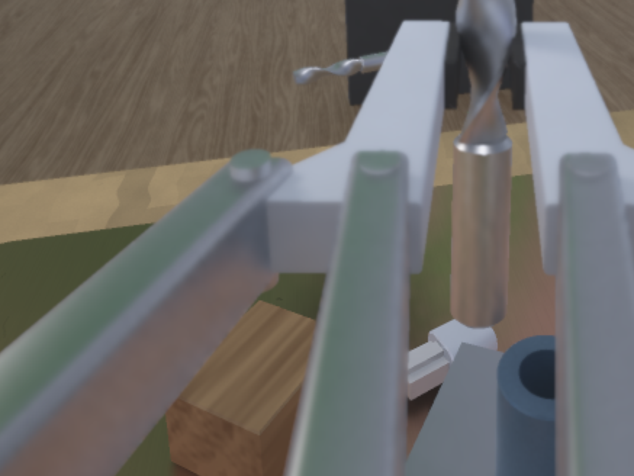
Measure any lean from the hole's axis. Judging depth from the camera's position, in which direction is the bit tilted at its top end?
Away from the camera's position
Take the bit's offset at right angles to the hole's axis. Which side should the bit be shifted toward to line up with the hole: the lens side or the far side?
the lens side
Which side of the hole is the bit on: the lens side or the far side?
the far side
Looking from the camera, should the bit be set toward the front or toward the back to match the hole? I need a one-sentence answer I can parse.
It should be set toward the front.
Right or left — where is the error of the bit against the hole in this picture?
Left
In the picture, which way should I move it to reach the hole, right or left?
right
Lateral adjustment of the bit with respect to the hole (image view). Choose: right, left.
Right
